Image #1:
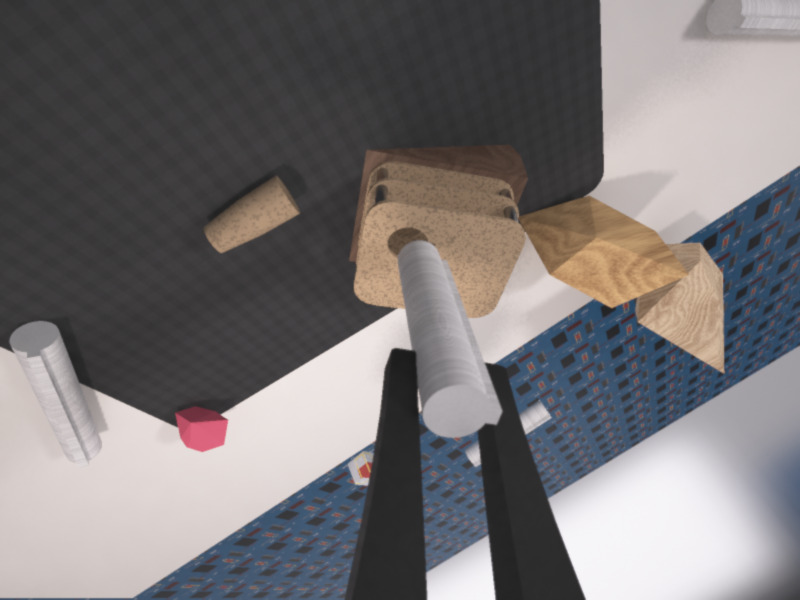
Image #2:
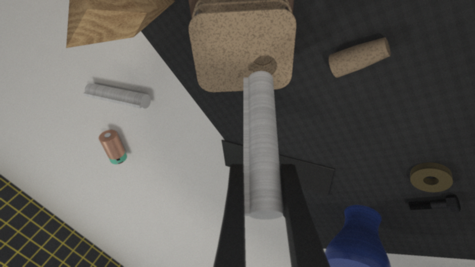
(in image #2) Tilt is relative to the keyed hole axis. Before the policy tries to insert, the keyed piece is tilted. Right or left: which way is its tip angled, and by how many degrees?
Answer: Right, 3 degrees
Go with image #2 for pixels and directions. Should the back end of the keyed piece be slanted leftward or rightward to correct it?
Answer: It should be slanted rightward.
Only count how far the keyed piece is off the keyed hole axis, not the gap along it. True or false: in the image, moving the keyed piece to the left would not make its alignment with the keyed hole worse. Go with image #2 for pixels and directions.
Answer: False
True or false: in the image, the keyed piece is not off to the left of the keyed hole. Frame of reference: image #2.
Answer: False
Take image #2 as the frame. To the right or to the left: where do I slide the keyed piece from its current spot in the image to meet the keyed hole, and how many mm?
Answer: To the right, 3.9 mm
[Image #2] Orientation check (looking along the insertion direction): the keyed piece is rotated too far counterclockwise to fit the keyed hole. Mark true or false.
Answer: False
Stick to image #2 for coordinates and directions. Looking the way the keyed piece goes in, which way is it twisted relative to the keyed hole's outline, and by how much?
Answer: Clockwise, 3°
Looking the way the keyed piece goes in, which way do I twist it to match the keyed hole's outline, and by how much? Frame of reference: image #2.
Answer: Counterclockwise, 3°
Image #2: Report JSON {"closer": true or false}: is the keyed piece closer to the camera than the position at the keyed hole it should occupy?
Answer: {"closer": false}
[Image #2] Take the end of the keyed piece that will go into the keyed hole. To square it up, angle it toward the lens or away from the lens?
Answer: Away from the lens
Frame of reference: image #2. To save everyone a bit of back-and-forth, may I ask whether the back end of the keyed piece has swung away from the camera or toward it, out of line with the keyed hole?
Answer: Away
